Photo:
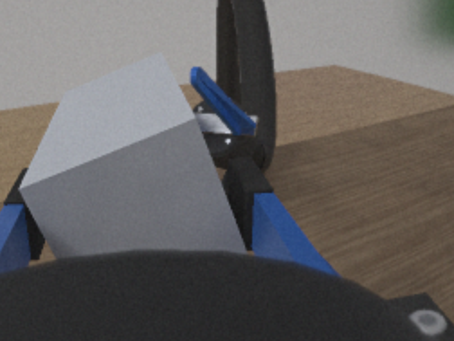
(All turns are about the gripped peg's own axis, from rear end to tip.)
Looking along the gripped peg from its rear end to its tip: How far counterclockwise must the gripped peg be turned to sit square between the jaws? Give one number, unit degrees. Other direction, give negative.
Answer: -20
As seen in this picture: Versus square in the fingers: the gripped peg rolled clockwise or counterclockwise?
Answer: counterclockwise
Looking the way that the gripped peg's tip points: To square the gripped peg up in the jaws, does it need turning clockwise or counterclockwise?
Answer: clockwise
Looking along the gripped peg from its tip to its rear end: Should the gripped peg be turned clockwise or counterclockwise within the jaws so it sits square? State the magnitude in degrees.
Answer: counterclockwise, 20°
